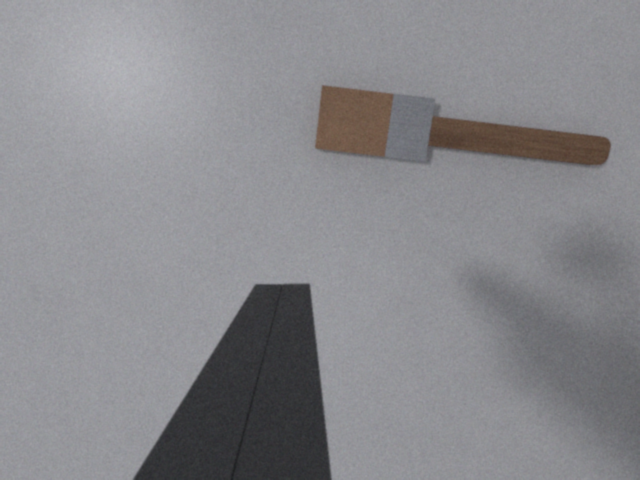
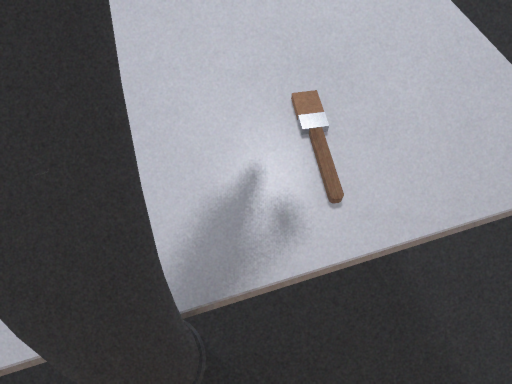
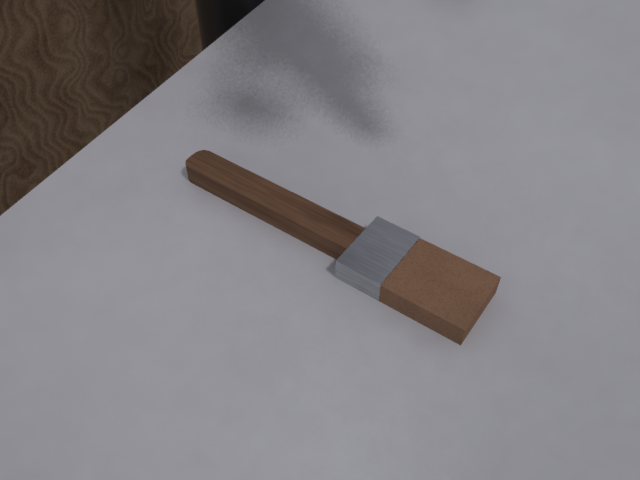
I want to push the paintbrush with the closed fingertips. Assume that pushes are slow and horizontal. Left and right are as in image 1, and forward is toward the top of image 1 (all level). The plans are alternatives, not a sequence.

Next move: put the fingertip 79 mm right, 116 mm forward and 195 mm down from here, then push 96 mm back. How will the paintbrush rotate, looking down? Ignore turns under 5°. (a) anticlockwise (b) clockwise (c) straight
a

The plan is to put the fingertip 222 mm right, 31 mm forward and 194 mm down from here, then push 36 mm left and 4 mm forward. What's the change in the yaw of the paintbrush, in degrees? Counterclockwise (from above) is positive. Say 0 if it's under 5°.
0

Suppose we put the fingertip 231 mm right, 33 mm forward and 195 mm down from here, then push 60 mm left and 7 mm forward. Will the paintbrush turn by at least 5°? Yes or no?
No
